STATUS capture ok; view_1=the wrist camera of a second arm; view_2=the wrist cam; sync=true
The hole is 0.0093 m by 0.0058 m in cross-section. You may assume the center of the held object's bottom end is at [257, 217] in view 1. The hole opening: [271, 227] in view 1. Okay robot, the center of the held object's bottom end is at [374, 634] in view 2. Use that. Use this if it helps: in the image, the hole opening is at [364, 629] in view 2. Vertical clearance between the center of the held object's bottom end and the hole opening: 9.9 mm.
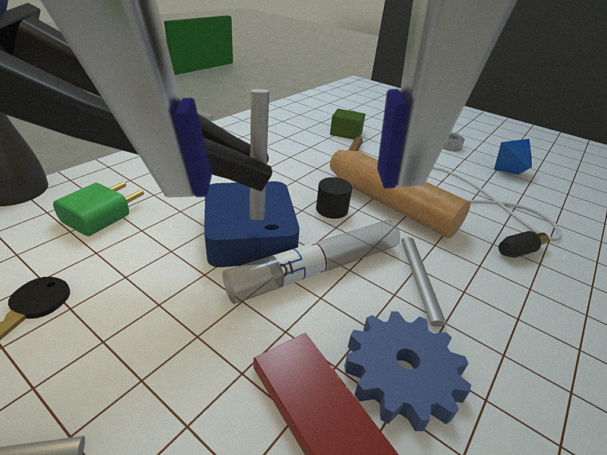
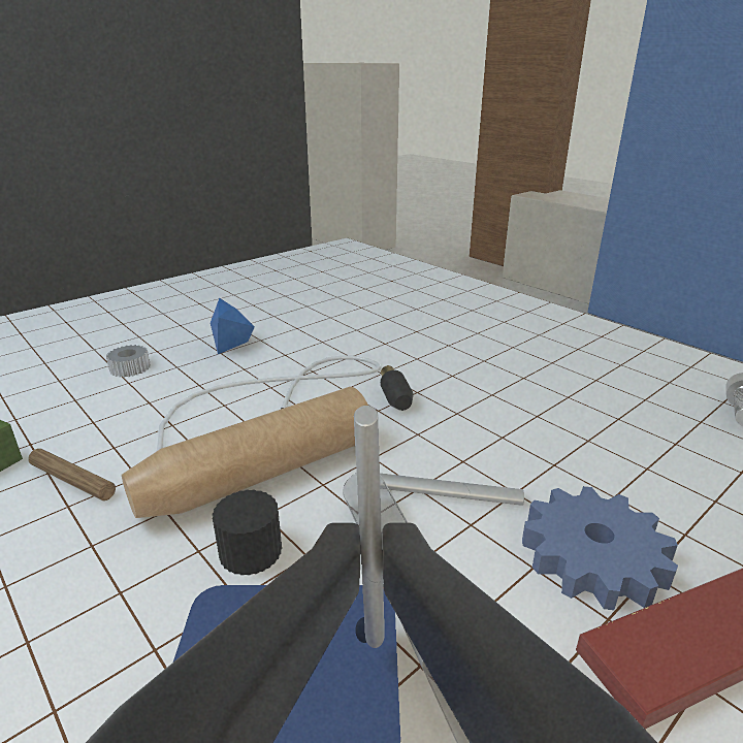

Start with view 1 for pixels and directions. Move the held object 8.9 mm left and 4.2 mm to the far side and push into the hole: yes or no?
No. That move goes the wrong way. Shift the held object 8.9 mm right and 4.2 mm to the far side. Then guide it straight in.

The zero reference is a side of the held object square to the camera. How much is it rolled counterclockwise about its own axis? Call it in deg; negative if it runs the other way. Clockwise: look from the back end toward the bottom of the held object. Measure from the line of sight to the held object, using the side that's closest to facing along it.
6
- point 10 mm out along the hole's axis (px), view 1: [272, 214]
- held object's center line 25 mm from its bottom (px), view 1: [258, 180]
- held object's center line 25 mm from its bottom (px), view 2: [372, 571]
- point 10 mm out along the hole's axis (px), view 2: [364, 607]
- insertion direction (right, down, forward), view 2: [0.00, 0.88, 0.47]
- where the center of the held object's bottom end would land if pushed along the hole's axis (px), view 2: [374, 656]
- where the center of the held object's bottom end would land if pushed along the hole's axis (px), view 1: [257, 231]
